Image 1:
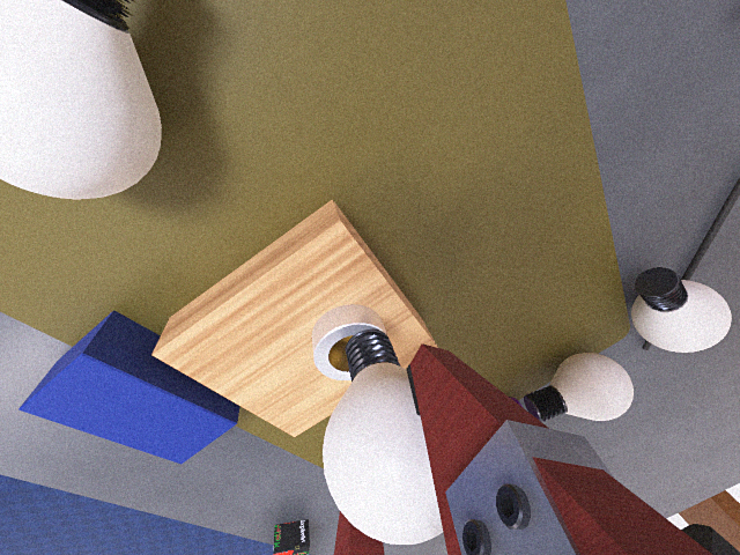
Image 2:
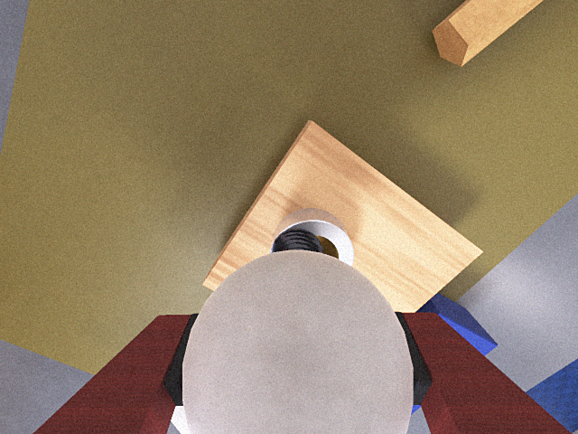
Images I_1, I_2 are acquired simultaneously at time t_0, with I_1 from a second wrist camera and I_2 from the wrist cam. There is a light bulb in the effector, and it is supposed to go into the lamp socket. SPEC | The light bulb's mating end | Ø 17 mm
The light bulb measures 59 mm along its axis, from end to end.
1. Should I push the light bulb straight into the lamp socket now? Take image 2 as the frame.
No. Move the light bulb 4.6 mm right and 4.2 mm away from the camera. Then guide it straight in.
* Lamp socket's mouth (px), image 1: [353, 354]
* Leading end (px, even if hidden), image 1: [367, 346]
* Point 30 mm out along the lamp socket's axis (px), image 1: [371, 427]
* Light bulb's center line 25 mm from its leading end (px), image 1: [384, 402]
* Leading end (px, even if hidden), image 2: [296, 250]
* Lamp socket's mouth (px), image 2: [311, 259]
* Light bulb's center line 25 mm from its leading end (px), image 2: [296, 302]
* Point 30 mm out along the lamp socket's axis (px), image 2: [320, 329]
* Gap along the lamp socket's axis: 0.3 mm
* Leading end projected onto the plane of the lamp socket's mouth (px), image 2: [296, 249]
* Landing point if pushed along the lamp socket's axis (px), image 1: [367, 345]
